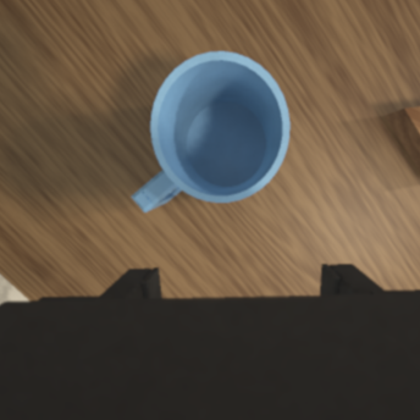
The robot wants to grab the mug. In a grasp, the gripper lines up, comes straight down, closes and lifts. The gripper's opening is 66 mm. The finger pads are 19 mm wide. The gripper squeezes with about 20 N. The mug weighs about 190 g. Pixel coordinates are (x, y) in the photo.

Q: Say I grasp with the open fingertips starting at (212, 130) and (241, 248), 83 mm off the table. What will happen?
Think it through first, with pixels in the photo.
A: Way in: clear.
The fingers overlap it by 8 mm from their tips.
Width at the pads: 5 mm
Once gripped, the pads press on it about 5° from head-on.
Weight: about 190 g
Center of mass: (216, 148), 30 mm horizontally from the middle of where it's gripped
The pads can hold that.
Answer: It's held firmly, and lifts cleanly.
